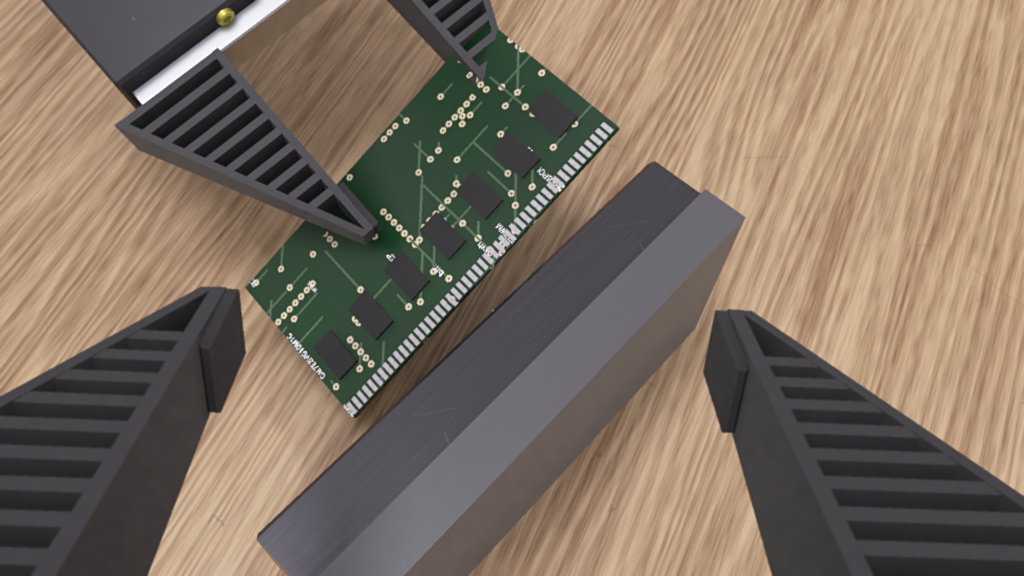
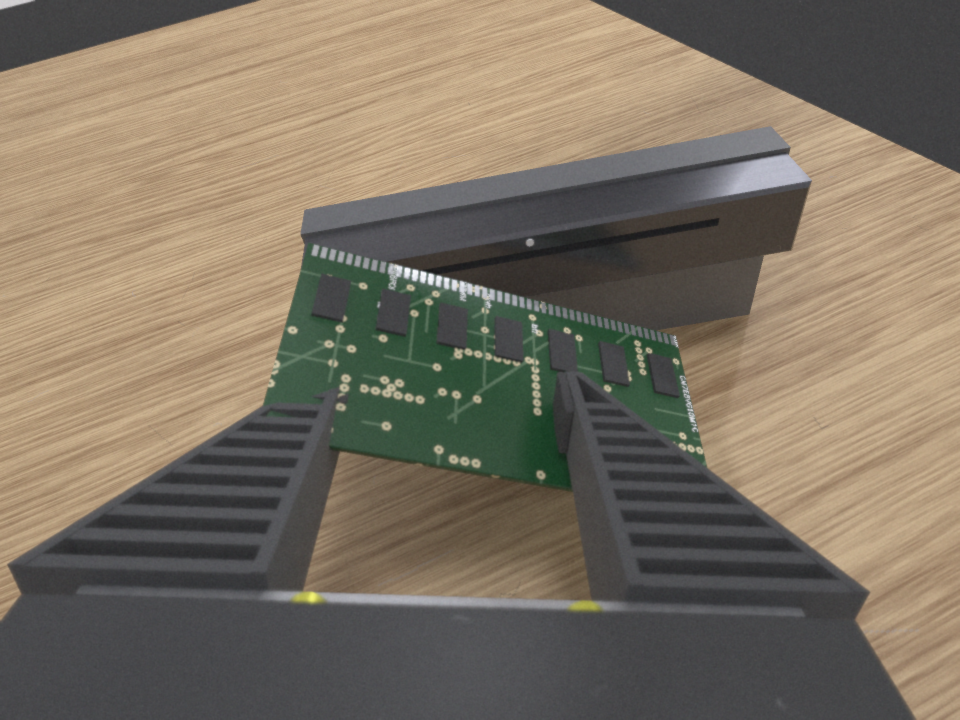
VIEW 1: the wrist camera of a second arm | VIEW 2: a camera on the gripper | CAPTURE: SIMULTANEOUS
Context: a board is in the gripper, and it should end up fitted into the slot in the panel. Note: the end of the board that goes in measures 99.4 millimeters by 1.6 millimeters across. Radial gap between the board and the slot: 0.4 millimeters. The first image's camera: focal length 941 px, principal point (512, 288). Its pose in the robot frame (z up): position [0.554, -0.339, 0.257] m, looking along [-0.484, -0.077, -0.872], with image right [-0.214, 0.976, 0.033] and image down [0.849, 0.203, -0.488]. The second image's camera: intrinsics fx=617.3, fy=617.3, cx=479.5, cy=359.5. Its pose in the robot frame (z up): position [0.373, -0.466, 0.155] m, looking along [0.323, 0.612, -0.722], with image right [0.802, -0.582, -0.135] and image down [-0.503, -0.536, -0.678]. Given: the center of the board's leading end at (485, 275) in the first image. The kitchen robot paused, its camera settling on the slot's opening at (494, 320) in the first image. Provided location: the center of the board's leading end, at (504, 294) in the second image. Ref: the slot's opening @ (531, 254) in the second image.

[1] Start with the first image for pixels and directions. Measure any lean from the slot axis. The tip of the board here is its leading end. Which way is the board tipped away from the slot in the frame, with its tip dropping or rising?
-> dropping
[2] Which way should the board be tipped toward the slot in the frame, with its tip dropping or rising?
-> rising
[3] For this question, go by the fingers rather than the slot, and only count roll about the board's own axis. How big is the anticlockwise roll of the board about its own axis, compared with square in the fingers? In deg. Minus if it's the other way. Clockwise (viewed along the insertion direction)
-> -16
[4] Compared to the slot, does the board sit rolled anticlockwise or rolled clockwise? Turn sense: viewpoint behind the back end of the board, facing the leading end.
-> clockwise
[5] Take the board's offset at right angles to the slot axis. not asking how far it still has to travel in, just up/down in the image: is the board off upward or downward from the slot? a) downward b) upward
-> b
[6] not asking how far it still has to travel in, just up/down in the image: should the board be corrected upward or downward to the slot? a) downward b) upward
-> a
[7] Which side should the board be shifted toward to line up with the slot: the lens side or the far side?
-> the lens side
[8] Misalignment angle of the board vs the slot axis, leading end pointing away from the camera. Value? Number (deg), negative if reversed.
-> -7
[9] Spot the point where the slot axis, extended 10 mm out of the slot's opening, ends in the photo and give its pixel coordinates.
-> (464, 295)
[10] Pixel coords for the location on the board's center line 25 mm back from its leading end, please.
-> (424, 215)
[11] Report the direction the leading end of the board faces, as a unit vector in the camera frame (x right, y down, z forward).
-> [0.65, 0.64, -0.42]
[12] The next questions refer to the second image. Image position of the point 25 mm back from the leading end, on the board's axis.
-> (506, 371)
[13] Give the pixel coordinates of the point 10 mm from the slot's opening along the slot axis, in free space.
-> (537, 278)
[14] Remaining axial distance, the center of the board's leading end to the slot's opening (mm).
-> 11.2 mm
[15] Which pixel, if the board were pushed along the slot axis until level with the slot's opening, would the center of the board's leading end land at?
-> (499, 267)
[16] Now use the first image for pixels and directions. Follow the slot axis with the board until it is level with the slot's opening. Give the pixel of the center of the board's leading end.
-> (517, 302)
